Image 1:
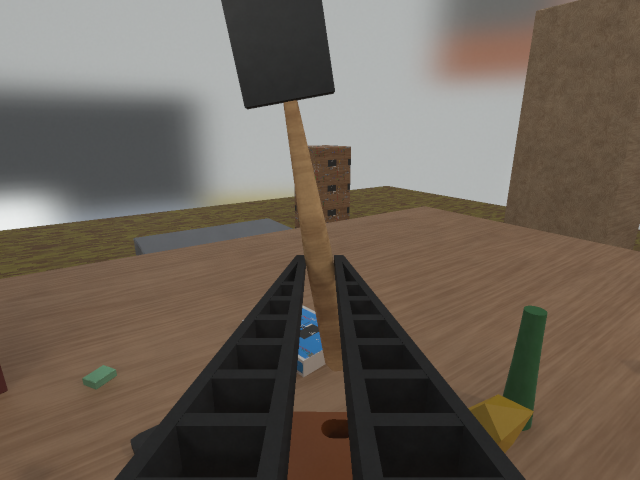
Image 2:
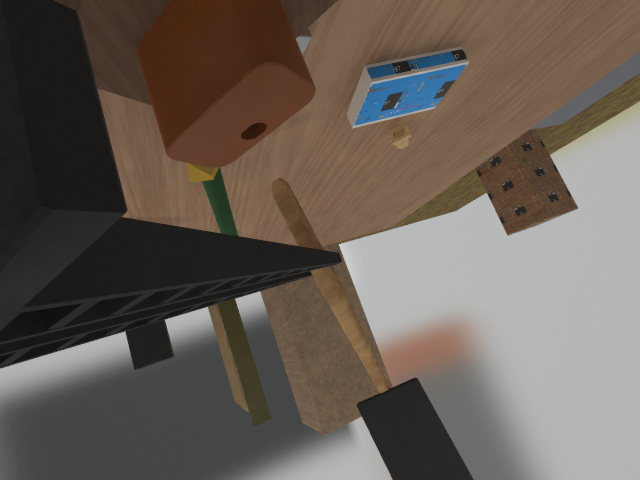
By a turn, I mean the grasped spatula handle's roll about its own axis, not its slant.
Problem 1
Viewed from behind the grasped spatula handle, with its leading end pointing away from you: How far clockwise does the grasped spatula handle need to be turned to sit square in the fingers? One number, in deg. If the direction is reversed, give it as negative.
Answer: 0

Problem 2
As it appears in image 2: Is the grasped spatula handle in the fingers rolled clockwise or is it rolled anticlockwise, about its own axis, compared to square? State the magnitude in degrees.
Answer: 0°

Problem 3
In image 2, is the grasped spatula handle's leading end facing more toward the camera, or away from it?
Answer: away
